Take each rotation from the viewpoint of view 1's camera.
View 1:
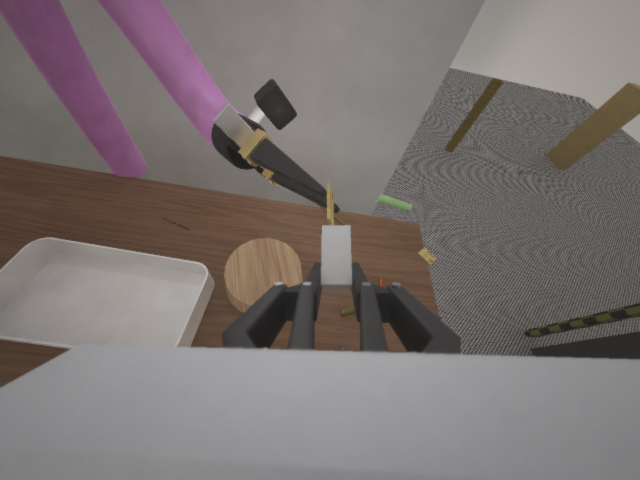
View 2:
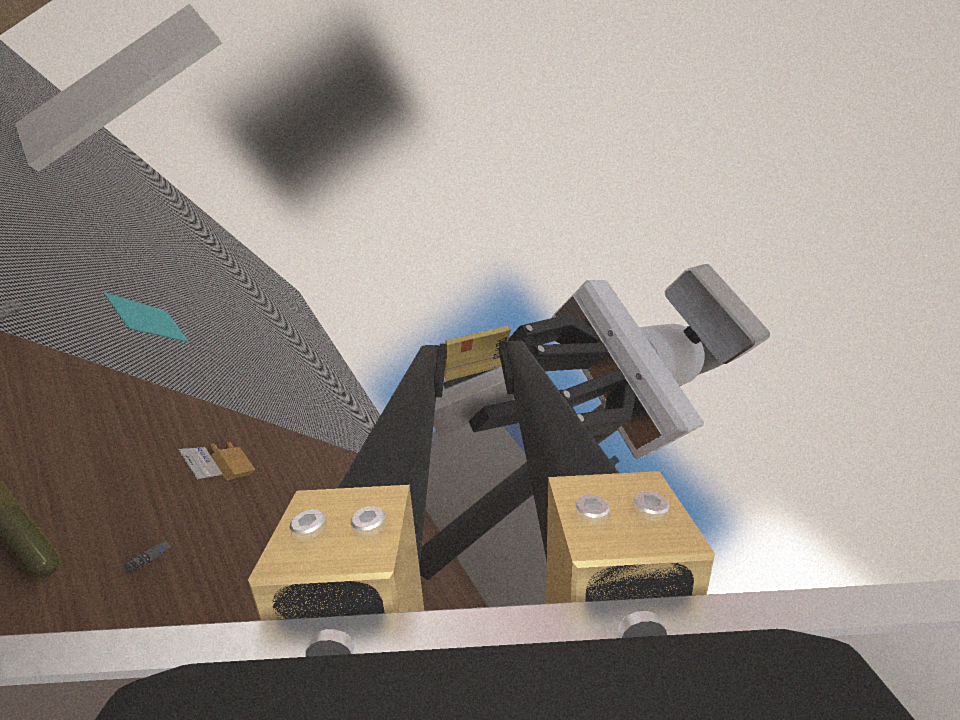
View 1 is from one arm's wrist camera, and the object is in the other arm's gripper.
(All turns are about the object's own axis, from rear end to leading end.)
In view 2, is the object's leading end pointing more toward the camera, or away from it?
away
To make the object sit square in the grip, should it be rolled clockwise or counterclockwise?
counterclockwise
